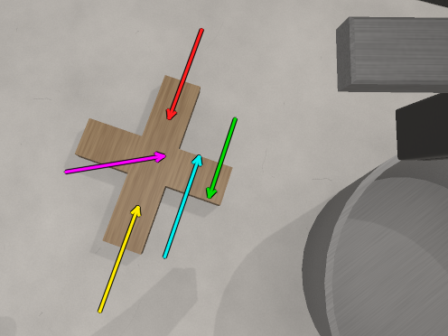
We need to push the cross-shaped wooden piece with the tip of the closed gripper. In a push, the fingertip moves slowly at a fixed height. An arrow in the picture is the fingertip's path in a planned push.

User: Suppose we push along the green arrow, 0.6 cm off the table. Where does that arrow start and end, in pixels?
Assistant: From (235, 118) to (209, 196)

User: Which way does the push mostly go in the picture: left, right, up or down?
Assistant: down

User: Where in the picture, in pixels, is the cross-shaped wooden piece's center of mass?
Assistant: (154, 162)

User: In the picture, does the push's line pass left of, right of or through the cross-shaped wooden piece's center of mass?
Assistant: Right of it

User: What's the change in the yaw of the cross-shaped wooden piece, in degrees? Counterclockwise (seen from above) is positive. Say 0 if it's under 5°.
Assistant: -29
